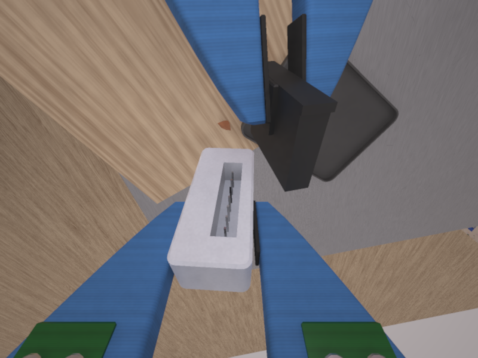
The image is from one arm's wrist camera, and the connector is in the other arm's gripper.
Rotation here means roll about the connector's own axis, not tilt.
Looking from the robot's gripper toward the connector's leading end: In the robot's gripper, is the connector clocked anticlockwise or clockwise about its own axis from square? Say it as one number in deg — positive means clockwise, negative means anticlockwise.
2

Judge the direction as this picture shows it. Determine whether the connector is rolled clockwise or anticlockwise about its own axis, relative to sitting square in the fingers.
clockwise
